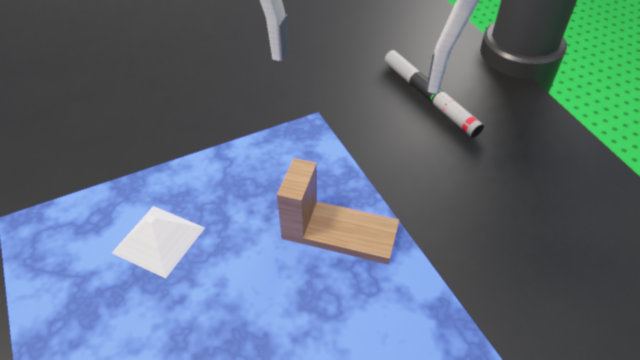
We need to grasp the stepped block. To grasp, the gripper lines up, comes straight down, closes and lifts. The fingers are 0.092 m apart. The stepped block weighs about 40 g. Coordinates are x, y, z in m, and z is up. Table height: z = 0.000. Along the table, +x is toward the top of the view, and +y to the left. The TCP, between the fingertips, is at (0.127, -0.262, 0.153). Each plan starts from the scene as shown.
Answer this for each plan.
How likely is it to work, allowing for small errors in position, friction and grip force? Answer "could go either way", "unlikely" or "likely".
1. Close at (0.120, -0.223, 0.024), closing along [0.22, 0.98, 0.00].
likely
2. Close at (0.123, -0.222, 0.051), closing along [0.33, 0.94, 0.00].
likely
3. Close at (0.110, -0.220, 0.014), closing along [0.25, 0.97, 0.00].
likely
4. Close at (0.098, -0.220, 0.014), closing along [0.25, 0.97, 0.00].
could go either way
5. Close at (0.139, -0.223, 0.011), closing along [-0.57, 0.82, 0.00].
unlikely
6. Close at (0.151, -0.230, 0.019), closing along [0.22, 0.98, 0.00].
unlikely
